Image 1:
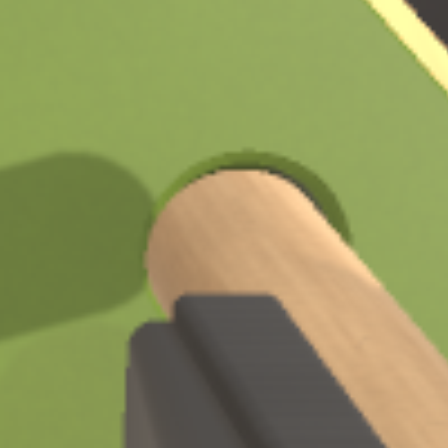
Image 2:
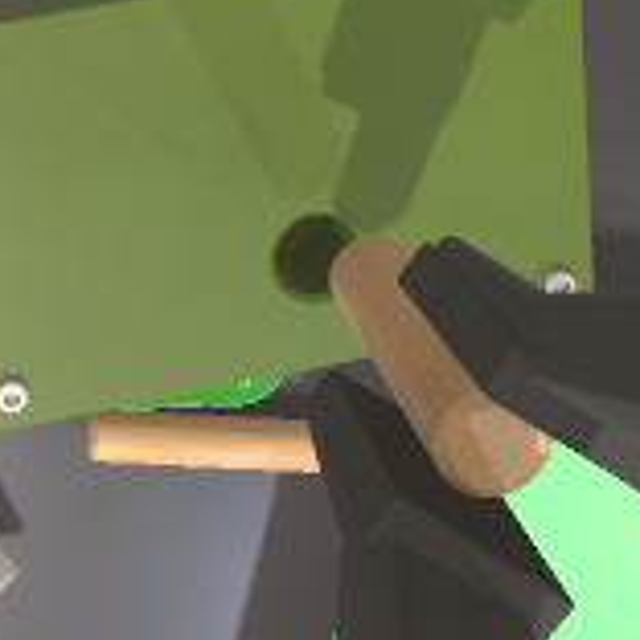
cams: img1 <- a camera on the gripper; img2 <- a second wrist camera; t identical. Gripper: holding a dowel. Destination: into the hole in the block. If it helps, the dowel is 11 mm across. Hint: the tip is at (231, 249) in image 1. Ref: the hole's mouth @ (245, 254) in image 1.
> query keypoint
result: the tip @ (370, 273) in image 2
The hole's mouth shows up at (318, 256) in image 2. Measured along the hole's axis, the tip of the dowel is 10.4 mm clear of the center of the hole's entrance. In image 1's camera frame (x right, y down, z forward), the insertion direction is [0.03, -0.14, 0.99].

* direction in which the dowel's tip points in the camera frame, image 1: [0.00, -0.26, 0.97]
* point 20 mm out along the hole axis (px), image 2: (367, 311)
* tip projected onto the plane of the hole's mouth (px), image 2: (345, 247)

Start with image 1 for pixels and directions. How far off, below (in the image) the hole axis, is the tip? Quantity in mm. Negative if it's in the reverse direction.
-2

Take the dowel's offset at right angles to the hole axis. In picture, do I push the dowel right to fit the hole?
Yes

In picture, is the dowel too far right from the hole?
No
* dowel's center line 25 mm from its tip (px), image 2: (421, 343)
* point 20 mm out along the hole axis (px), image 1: (314, 321)
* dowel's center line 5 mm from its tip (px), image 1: (250, 275)
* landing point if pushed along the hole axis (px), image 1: (200, 219)

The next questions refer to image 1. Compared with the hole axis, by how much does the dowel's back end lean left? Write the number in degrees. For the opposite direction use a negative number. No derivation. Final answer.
-2
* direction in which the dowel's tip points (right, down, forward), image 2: [0.00, -0.26, 0.97]

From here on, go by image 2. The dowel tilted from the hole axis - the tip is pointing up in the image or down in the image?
down

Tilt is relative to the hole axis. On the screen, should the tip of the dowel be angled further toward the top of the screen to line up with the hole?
Yes
